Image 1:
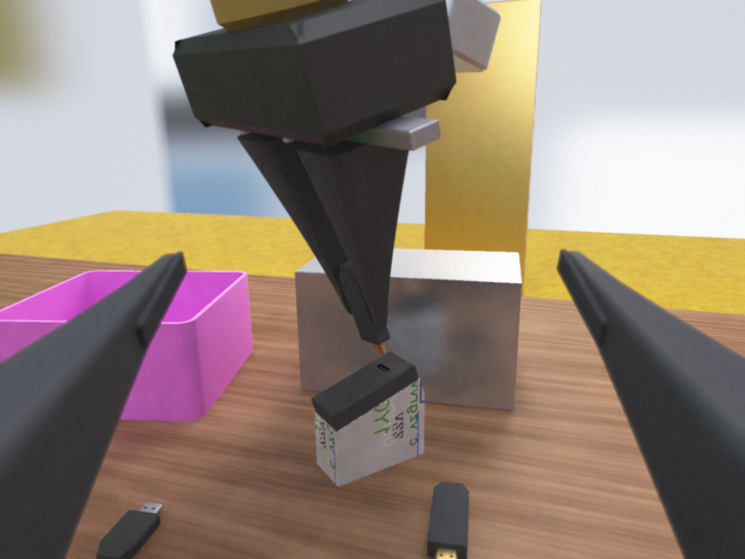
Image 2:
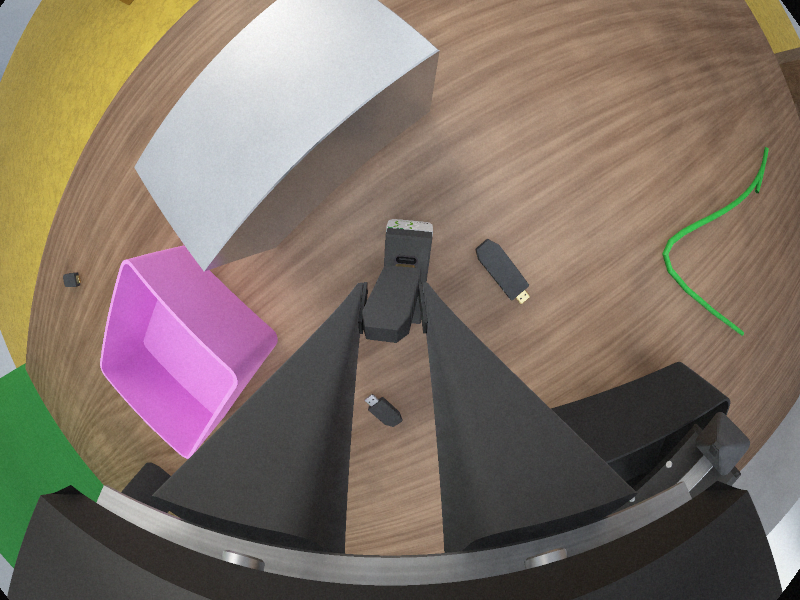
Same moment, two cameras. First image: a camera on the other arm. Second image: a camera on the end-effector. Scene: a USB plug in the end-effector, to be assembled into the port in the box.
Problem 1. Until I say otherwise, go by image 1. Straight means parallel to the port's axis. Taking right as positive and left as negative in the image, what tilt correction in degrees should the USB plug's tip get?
-2°

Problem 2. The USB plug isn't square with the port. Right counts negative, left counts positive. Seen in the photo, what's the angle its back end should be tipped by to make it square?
-2°

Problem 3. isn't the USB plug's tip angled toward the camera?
yes

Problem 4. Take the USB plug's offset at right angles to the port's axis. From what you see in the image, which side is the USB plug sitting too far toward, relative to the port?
The right

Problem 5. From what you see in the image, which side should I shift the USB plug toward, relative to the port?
The left

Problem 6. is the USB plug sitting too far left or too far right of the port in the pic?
too far right
